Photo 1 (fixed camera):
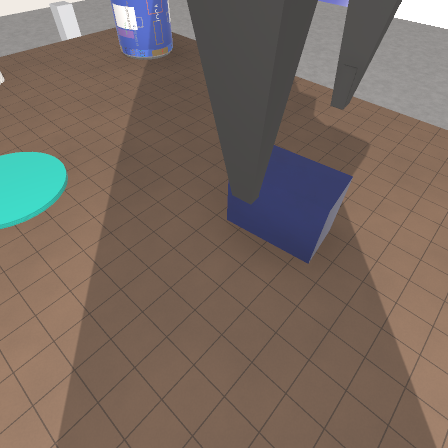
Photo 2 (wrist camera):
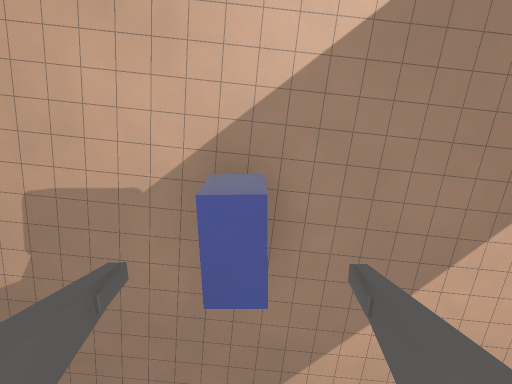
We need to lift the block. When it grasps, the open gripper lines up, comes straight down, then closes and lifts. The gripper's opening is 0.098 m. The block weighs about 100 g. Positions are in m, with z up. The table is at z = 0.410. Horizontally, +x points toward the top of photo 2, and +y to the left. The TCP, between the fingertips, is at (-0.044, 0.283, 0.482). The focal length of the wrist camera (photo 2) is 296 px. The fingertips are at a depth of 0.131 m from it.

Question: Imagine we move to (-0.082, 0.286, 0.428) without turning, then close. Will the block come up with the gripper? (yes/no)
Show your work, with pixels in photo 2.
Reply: Open fingertips: (165, 280) and (315, 281)
Their height above the table: 0.018 m
Way in: clear.
The fingers overlap it by 0.031 m from their tips.
Width at the pads: 0.034 m
Once gripped, the pads press on it head-on.
Weight: about 100 g
Center of mass: (237, 235), 0.032 m horizontally from the middle of where it's gripped
The pads can hold that.
Answer: yes

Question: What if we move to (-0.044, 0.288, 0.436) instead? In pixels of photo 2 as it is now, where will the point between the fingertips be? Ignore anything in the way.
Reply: (234, 230)

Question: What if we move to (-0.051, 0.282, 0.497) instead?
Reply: (236, 305)

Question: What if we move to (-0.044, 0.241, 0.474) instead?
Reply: (328, 262)

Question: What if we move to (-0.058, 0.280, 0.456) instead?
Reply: (247, 268)

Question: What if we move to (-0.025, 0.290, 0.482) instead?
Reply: (220, 232)

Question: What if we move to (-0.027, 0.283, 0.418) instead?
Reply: (244, 195)

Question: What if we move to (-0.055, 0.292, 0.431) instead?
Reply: (228, 244)
